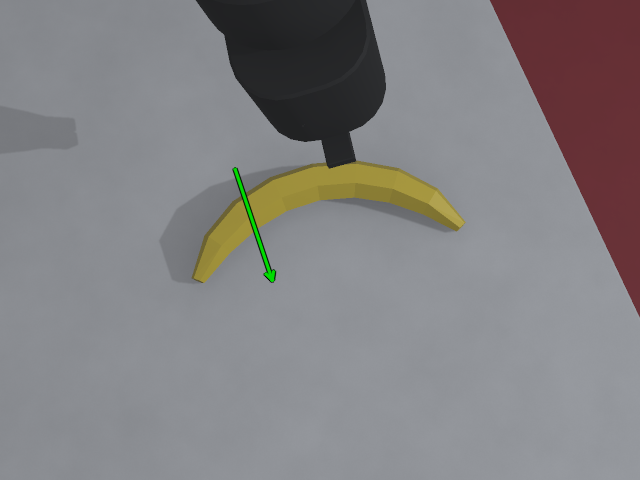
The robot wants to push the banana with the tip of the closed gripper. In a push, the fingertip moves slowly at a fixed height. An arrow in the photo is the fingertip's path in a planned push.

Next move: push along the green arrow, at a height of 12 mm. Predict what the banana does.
It slides, and turns counterclockwise by about 40° (seen from above).
